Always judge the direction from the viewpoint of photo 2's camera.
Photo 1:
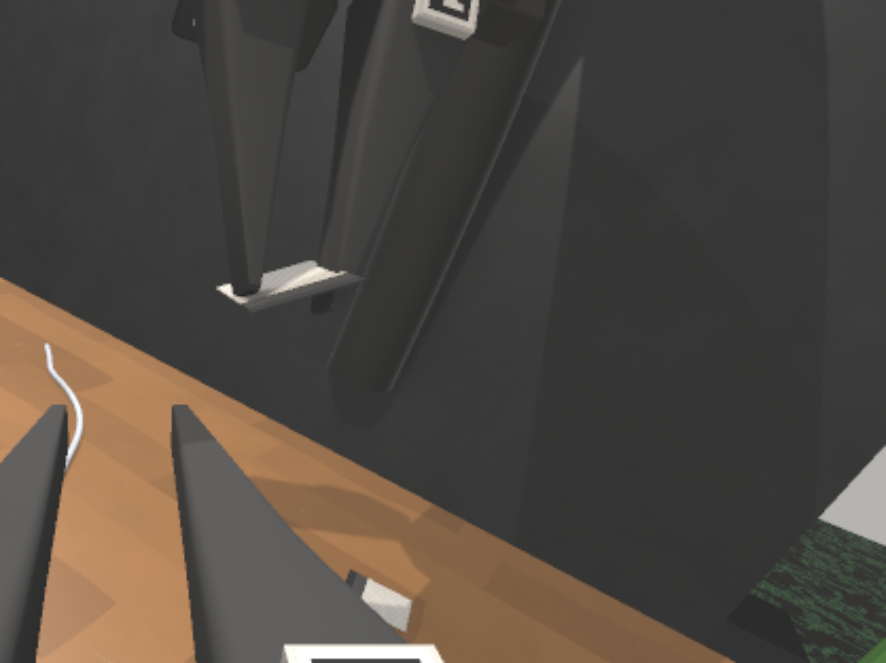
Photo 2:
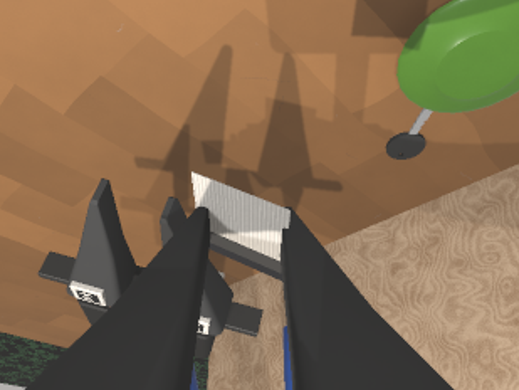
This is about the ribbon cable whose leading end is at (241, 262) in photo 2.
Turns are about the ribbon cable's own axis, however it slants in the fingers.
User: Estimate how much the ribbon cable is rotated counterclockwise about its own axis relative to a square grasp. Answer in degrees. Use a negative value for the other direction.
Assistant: -28
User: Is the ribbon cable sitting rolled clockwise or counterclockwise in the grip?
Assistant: Clockwise
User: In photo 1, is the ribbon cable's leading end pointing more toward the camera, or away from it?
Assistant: Toward
